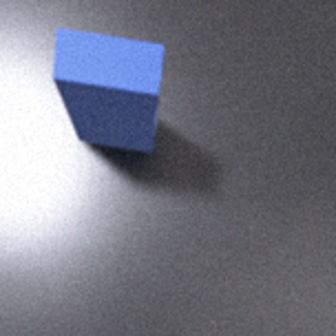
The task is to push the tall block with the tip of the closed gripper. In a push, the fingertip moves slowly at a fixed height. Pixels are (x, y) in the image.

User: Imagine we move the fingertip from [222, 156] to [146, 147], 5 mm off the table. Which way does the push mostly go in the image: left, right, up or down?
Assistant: left

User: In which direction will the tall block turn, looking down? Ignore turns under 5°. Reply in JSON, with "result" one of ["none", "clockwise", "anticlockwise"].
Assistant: {"result": "clockwise"}
